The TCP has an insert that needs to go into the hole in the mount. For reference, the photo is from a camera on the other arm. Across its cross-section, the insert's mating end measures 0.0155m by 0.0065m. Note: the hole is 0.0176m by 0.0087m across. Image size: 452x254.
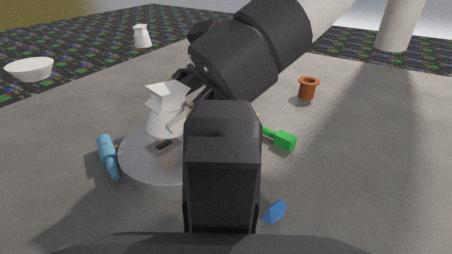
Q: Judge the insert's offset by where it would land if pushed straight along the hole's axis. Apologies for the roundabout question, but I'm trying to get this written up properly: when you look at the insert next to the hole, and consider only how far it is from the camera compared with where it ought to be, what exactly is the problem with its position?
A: It's too close to the camera
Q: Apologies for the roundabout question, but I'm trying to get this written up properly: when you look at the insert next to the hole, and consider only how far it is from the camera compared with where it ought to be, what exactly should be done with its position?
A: Move it farther from the camera
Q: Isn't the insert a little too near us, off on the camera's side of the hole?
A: Yes
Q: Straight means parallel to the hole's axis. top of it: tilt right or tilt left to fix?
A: left
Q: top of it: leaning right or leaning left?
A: right
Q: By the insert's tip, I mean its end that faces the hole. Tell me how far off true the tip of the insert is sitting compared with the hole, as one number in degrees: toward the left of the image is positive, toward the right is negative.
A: 11°
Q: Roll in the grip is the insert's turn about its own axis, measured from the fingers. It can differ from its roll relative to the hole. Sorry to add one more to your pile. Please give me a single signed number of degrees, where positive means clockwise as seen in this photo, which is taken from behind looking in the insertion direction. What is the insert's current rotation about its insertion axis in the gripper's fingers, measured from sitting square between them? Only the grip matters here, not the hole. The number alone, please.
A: -23
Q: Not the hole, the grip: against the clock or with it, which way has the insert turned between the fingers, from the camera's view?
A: against
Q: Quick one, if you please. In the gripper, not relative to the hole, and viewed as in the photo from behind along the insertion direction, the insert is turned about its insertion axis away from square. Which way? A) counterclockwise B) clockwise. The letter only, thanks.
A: A
